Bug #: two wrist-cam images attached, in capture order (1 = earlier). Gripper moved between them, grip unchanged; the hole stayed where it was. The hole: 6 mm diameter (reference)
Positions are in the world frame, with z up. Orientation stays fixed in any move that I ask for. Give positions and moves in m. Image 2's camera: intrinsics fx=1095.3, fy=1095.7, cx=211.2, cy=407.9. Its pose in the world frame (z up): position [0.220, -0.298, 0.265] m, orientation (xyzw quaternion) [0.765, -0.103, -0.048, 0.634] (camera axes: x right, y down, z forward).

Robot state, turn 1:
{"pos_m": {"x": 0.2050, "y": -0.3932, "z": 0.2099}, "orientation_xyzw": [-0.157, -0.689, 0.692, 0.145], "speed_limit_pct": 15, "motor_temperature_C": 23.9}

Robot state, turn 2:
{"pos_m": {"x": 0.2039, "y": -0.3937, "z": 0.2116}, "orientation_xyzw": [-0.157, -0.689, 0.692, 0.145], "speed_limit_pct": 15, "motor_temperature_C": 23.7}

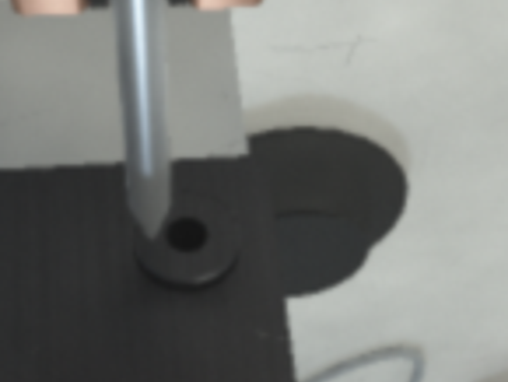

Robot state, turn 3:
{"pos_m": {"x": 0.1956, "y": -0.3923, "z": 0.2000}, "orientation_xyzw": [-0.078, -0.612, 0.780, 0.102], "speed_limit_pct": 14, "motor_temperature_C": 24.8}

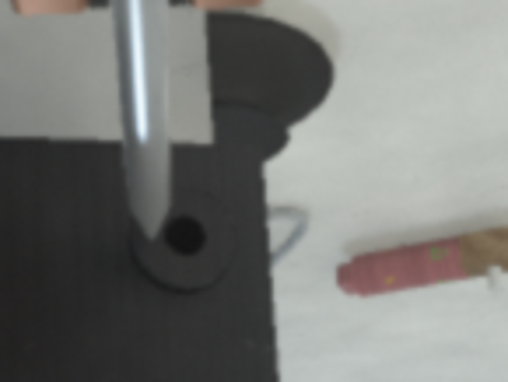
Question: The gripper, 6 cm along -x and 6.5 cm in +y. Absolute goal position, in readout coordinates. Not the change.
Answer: {"x": 0.1356, "y": -0.3273, "z": 0.2000}

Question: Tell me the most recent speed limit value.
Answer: 14%
